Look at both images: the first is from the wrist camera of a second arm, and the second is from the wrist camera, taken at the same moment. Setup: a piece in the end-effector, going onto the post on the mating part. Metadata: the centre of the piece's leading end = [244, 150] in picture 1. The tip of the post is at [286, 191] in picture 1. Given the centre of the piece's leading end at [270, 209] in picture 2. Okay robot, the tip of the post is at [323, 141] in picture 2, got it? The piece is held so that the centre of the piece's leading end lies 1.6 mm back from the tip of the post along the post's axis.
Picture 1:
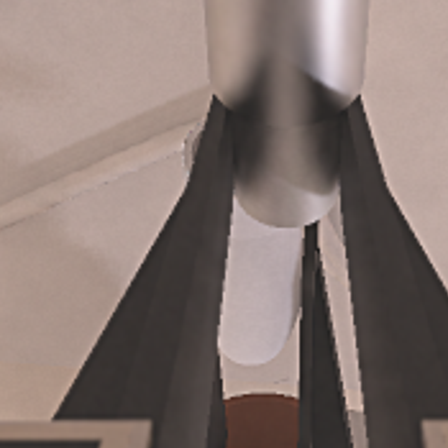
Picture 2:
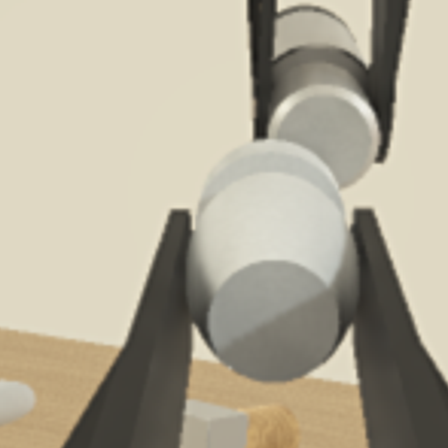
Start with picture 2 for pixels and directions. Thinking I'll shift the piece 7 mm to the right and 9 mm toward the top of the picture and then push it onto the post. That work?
Not yet. Swing the piece's rear end 2 deg toward the bottom of the picture, pivoting on its leading end. Then make that move, and guide it straight on.
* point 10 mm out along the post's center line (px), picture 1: [286, 234]
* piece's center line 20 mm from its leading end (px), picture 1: [247, 234]
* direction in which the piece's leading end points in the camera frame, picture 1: [0.00, -0.74, -0.67]
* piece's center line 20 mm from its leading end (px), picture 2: [271, 247]
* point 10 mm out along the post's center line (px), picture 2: [327, 157]
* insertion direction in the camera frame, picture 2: [0.00, -0.25, 0.97]
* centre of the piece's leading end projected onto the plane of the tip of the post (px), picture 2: [270, 206]
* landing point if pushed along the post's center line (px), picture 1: [244, 143]

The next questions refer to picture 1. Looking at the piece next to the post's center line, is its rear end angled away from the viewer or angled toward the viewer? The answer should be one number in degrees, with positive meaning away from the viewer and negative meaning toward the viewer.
-2

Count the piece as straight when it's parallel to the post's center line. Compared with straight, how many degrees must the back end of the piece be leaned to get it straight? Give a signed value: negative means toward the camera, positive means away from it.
+2°
